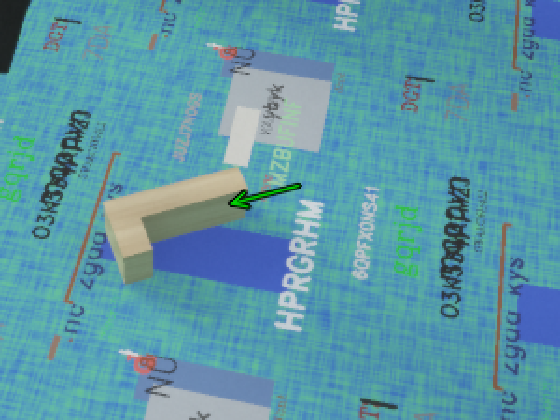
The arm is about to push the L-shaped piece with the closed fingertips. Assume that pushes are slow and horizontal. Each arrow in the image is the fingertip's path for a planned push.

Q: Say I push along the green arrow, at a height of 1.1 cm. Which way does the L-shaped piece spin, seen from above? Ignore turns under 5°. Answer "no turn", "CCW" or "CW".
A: no turn
